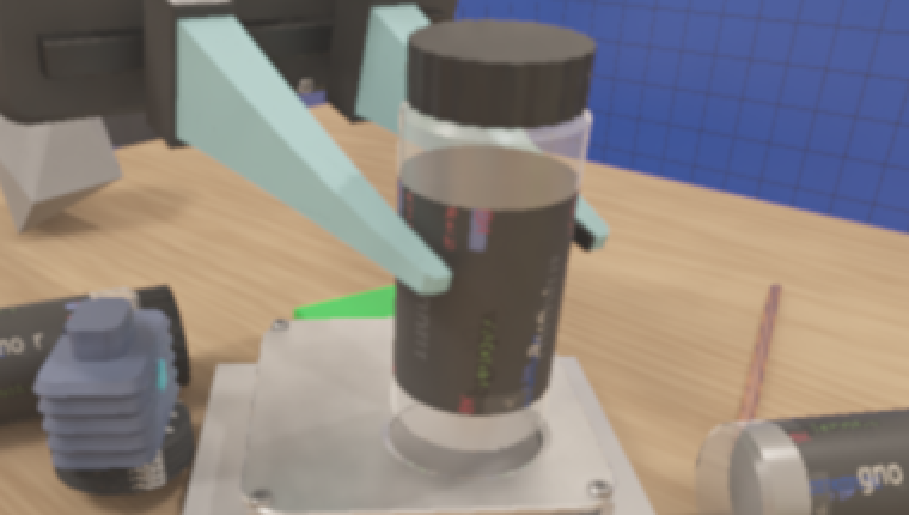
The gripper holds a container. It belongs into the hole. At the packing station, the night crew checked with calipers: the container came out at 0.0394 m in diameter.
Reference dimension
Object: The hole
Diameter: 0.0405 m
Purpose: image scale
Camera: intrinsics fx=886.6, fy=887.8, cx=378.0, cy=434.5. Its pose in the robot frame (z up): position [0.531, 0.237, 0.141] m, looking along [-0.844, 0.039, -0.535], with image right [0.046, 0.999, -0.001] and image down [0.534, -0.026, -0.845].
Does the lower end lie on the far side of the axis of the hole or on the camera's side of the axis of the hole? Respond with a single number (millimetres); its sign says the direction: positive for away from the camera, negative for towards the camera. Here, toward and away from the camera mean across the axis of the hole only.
-0.3
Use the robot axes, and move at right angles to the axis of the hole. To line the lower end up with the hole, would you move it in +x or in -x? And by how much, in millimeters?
-x, 0.3 mm
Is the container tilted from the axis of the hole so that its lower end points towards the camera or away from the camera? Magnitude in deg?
Away, 4 deg
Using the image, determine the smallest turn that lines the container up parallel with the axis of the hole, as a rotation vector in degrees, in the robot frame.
[1, -4, 0]
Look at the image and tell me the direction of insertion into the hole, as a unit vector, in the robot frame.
[0.00, 0.00, -1.00]
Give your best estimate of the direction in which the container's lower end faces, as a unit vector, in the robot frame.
[-0.07, -0.01, -1.00]
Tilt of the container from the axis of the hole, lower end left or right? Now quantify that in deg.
Left, 1 deg
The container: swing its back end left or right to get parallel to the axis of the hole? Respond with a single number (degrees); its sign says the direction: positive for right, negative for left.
-1
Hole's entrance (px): (465,430)
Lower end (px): (467,409)
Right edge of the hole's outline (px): (543,434)
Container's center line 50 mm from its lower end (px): (484,225)
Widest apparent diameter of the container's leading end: 138 px
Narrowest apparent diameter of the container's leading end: 77 px
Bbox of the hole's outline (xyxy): [388, 392, 543, 474]
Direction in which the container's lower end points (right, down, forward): [-0.02, 0.81, 0.59]
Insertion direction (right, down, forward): [0.00, 0.84, 0.54]
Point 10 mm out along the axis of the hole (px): (467,396)
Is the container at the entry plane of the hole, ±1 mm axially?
No
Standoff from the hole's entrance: 6.5 mm
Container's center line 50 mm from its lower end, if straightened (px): (479,219)
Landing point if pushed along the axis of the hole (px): (466,430)
